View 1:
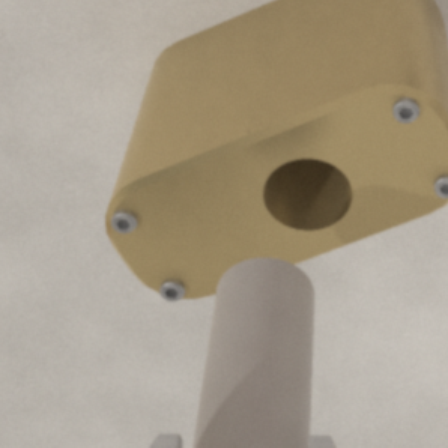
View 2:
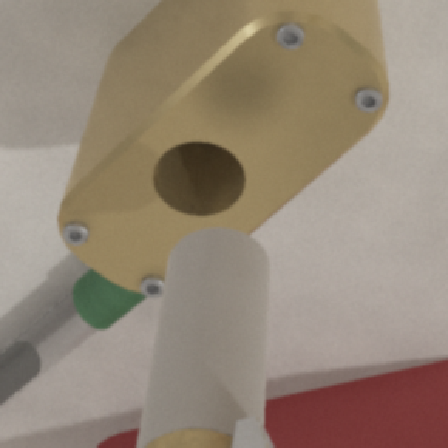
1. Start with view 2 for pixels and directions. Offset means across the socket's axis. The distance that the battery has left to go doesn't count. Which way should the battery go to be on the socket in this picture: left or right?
left

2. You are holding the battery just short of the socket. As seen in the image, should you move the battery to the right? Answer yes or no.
No

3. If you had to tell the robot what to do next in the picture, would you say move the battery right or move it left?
I'd say move it left.

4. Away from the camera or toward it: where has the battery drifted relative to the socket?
Toward it

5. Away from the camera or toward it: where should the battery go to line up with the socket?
Away from it
